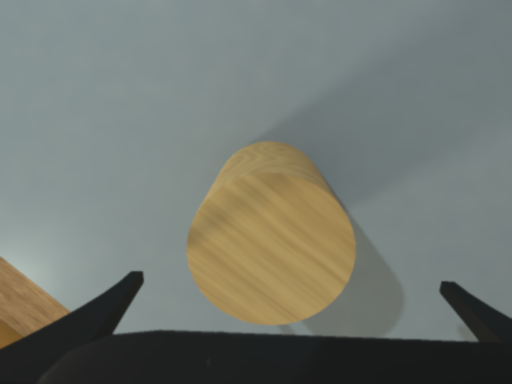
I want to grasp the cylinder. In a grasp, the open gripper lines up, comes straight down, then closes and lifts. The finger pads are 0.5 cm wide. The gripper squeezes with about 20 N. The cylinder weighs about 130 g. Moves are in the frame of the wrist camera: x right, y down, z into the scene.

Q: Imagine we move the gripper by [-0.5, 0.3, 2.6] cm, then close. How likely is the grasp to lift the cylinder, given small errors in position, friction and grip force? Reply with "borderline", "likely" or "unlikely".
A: borderline

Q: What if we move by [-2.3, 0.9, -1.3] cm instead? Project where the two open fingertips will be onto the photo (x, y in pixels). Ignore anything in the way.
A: [57, 316] and [391, 328]

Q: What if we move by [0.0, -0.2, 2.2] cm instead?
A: [161, 257] and [410, 265]

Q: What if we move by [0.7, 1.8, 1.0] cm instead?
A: [169, 314] and [442, 324]
